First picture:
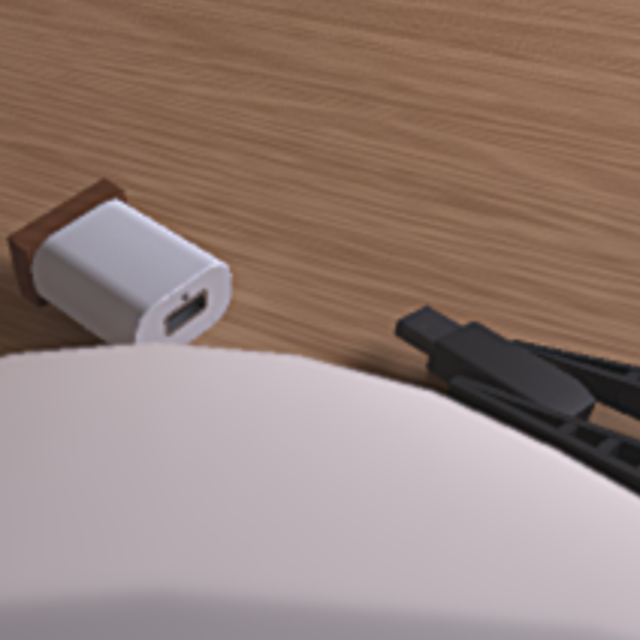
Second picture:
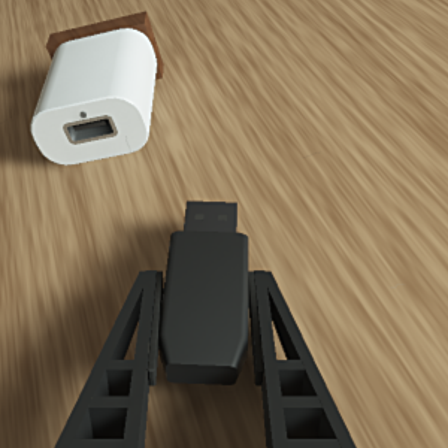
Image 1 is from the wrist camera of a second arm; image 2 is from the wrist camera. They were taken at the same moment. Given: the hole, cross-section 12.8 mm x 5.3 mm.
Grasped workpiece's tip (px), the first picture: (410, 319)
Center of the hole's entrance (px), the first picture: (186, 312)
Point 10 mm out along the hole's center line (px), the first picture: (214, 331)
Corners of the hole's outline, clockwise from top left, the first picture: (166, 318), (203, 291), (205, 307), (168, 333)
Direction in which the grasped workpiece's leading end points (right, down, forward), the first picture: [-0.65, -0.53, 0.55]
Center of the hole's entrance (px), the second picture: (90, 130)
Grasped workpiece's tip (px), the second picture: (211, 207)
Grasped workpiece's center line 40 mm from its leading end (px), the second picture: (202, 347)
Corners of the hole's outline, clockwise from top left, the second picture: (66, 126), (108, 118), (114, 133), (73, 141)
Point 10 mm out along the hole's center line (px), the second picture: (85, 151)
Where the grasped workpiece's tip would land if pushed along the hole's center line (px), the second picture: (211, 109)
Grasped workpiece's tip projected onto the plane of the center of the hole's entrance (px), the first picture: (283, 248)
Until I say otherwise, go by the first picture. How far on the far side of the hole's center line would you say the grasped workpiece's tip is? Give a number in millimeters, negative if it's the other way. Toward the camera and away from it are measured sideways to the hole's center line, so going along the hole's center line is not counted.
24
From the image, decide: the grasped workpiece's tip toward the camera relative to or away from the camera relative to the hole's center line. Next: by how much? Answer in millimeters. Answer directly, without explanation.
Away, 24 mm
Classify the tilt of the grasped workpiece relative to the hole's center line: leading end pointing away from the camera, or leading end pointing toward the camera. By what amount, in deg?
Away, 2°
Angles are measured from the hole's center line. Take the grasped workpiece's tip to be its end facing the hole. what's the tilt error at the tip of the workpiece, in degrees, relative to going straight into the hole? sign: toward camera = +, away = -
-2°
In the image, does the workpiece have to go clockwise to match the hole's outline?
No.
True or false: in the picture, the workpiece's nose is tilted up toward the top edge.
True
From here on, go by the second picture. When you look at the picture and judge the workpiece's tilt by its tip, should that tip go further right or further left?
The tip should go further left.
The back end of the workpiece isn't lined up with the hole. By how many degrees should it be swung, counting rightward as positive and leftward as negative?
+2°
